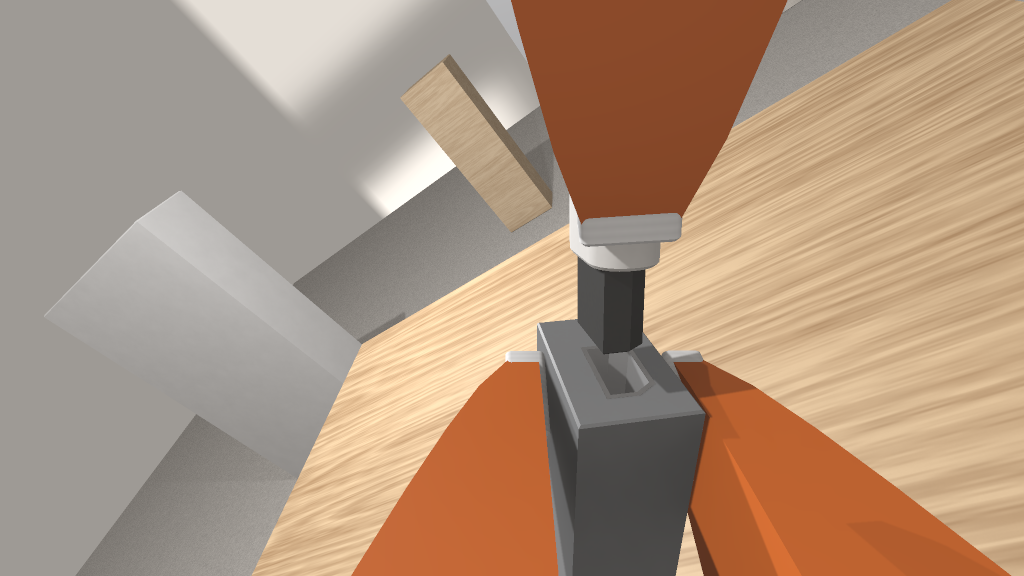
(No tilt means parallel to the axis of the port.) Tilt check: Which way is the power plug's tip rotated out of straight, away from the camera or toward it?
The tip is rotated 7° toward the camera.
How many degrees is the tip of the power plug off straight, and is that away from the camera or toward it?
7°, toward the camera
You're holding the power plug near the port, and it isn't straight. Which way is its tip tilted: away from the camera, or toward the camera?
toward
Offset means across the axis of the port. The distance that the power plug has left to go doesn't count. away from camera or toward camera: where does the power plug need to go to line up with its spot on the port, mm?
away from camera, 2.3 mm
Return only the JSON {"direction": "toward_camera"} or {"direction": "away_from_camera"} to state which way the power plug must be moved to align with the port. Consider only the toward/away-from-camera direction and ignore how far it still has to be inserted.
{"direction": "away_from_camera"}
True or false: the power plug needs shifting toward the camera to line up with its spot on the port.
False
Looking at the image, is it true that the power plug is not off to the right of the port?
Yes
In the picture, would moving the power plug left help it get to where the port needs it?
No
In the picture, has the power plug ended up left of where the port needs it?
Yes
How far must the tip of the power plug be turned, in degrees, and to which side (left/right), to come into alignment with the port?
3 degrees, left
